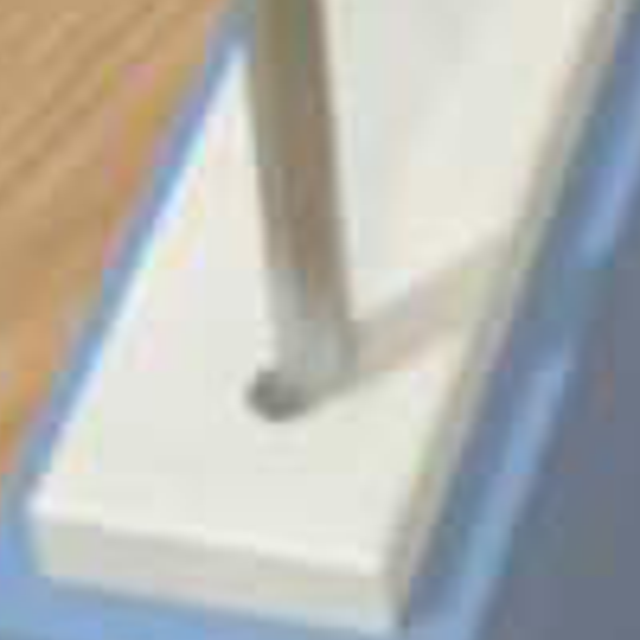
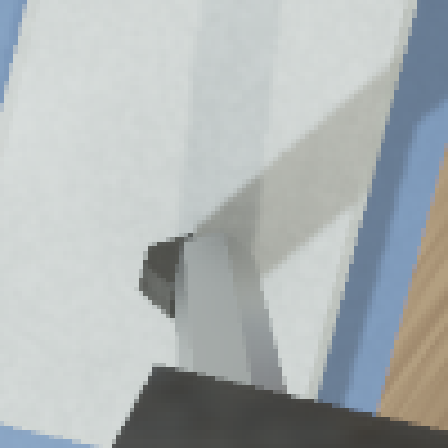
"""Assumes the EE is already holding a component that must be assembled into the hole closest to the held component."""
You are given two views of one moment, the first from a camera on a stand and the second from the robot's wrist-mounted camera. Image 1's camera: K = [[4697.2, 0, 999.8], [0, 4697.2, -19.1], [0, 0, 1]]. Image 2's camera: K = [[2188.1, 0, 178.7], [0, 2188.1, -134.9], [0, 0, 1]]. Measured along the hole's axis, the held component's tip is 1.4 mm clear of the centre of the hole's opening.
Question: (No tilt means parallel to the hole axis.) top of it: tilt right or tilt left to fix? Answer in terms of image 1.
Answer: left
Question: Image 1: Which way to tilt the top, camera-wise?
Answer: Toward the camera.
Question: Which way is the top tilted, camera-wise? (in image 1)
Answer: Away from the camera.
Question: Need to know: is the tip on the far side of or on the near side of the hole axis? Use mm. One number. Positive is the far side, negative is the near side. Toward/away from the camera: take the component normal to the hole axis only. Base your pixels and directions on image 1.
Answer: 0
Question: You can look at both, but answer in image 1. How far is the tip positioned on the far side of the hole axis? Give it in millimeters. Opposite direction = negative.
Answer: 0
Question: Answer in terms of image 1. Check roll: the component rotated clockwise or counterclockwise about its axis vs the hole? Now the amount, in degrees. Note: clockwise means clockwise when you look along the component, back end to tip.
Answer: 0°
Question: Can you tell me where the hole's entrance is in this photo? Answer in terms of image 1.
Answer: [286, 392]
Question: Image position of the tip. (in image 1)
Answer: [316, 367]
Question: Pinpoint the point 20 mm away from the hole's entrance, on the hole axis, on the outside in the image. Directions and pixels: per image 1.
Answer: [253, 189]
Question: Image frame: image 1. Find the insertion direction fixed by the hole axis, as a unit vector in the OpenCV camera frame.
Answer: [0.00, 0.71, 0.70]
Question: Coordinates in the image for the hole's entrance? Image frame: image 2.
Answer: [181, 276]
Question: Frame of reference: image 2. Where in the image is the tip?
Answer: [214, 269]
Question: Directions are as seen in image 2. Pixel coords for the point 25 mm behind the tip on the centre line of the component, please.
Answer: [228, 371]
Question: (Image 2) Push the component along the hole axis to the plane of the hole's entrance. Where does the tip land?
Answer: [214, 263]
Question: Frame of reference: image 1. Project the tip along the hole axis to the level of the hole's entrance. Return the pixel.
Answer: [318, 381]
